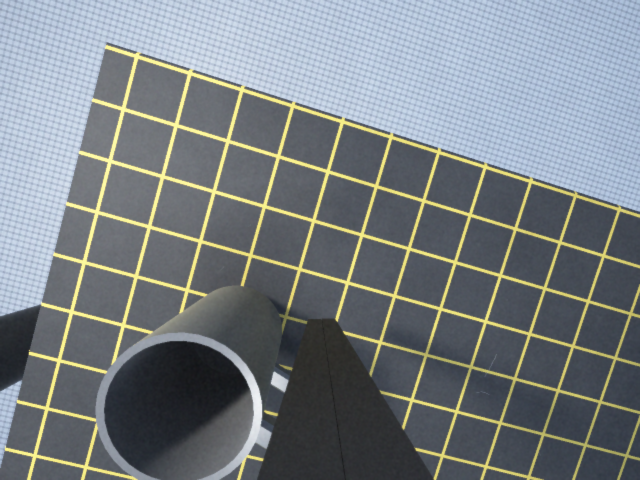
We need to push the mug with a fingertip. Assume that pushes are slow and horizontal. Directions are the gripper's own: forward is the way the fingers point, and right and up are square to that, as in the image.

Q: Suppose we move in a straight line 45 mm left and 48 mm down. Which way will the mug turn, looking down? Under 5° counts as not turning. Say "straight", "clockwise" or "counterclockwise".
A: clockwise

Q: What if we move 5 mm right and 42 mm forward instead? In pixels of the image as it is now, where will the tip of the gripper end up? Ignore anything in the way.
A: (325, 300)

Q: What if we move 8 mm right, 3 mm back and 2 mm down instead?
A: (335, 328)

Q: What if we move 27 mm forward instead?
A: (319, 307)

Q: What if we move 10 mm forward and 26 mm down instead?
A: (320, 359)
